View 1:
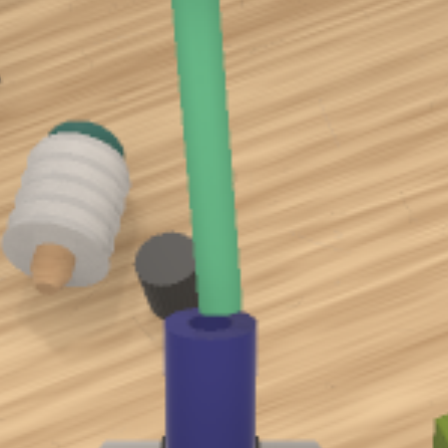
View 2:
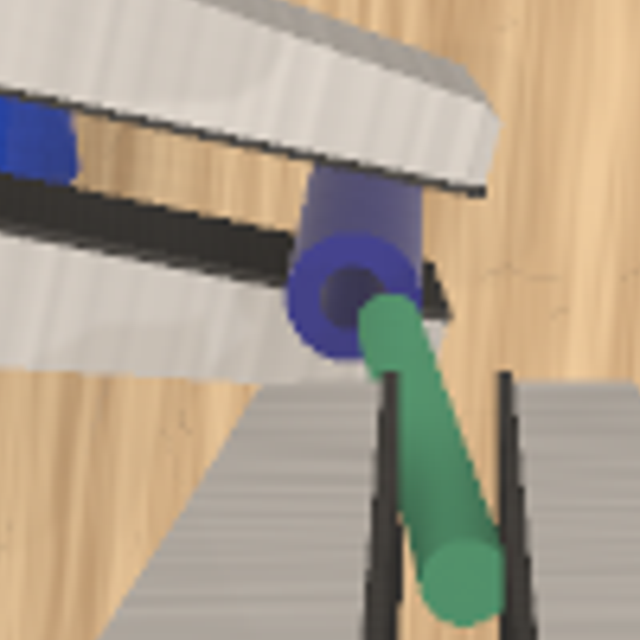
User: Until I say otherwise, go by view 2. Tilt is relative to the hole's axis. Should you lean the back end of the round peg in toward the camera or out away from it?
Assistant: away

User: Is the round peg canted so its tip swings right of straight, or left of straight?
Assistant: Left

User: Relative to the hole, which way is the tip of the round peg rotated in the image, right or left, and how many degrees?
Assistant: Left, 5.1 degrees

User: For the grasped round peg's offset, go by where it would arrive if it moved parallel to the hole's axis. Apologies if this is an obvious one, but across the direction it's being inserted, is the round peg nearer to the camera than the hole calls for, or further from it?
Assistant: further

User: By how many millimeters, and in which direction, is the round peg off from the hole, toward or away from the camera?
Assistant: 1.5 mm away from the camera

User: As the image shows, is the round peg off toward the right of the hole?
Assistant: Yes

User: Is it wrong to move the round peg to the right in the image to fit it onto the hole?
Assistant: Yes
